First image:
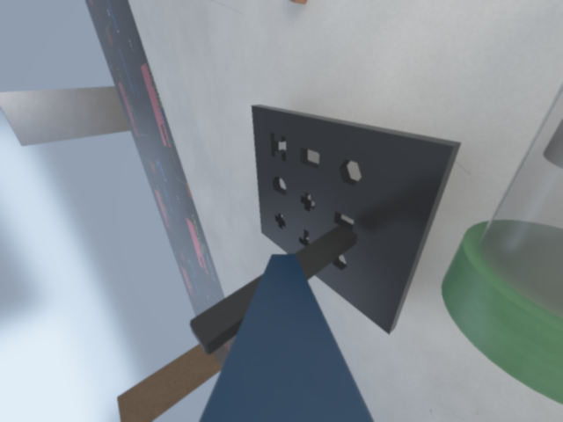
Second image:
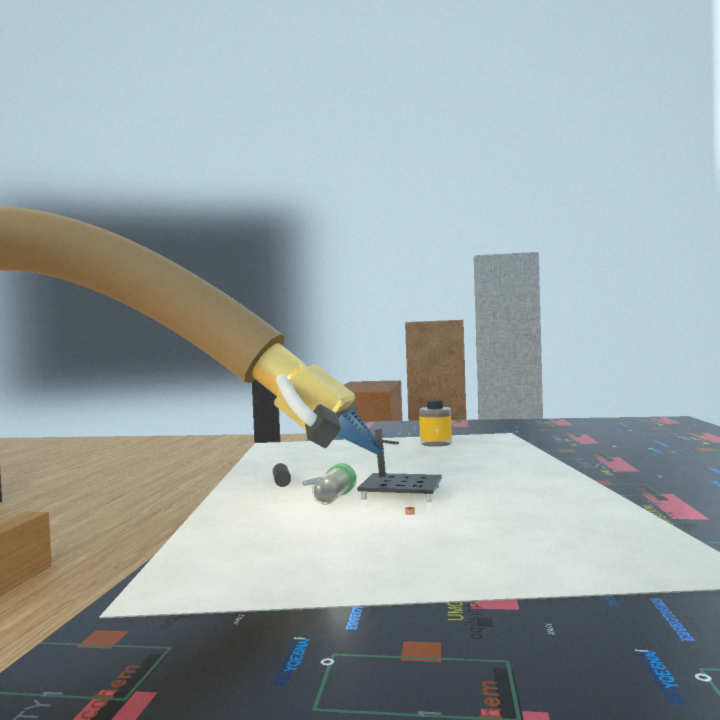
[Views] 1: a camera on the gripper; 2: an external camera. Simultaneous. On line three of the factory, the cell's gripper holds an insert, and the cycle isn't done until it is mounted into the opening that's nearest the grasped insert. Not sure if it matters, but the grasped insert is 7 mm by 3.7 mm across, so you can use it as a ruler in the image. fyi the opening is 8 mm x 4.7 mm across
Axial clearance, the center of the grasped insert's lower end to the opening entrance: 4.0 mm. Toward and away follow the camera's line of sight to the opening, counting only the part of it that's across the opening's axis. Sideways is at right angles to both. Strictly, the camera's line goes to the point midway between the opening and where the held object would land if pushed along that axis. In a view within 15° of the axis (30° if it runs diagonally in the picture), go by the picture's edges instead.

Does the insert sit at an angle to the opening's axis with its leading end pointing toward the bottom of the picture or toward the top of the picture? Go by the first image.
up

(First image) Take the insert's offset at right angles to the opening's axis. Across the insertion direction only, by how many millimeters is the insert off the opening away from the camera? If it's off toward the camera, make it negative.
-3.3 mm

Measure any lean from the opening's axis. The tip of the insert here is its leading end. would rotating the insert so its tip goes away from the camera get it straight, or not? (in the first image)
no

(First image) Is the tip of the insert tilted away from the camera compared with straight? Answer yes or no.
yes
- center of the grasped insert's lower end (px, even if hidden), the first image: (348, 233)
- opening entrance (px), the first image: (343, 221)
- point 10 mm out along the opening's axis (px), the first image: (323, 232)
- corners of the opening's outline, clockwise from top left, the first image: (335, 211), (353, 220), (351, 232), (333, 222)
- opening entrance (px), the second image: (387, 480)
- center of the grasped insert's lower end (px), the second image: (382, 476)
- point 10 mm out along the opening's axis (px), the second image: (387, 471)
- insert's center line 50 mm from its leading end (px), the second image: (378, 431)
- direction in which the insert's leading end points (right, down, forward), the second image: [0.09, 1.00, 0.02]
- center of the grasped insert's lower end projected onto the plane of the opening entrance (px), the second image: (382, 480)
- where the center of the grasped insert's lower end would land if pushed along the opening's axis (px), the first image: (356, 228)

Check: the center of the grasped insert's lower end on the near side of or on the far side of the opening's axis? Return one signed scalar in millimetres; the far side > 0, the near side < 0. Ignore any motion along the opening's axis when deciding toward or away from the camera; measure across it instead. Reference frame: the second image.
1.5

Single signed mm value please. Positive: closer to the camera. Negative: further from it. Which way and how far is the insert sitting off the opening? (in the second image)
-1.5

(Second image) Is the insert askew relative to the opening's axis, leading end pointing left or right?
right

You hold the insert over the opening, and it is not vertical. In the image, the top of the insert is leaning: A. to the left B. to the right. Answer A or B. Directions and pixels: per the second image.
A
